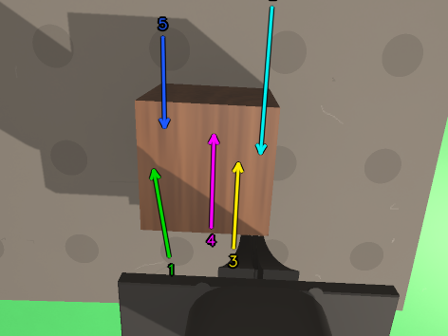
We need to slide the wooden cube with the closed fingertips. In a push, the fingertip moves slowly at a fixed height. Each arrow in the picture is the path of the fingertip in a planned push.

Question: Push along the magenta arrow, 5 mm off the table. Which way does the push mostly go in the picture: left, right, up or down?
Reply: up

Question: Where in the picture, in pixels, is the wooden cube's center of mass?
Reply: (210, 153)

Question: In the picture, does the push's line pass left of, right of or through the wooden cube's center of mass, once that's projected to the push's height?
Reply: Through it

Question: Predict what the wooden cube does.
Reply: It slides along with almost no turn.
